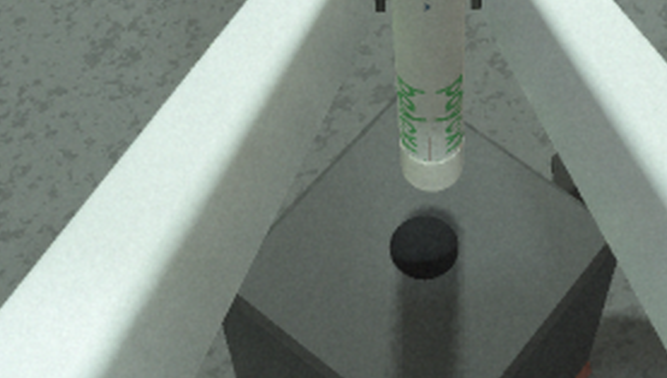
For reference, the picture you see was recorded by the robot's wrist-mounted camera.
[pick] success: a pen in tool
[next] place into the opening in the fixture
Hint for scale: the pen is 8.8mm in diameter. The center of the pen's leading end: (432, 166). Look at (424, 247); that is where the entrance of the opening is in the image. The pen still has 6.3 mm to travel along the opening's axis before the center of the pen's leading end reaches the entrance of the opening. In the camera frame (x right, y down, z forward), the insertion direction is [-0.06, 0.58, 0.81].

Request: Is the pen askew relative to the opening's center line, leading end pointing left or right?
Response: Right
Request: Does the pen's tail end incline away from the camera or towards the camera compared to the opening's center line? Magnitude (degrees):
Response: Towards, 1.1°
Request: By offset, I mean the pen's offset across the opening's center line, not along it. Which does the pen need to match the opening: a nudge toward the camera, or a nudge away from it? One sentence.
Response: It needs a nudge toward the camera.
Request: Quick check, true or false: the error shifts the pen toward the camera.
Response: False
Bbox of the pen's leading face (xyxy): [408, 145, 455, 187]
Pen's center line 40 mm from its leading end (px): (428, 15)
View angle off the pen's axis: 26.7°
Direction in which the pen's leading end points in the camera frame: [-0.04, 0.57, 0.82]
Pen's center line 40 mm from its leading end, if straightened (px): (438, 10)
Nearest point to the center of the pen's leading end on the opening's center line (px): (424, 228)
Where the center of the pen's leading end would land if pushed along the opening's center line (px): (431, 186)
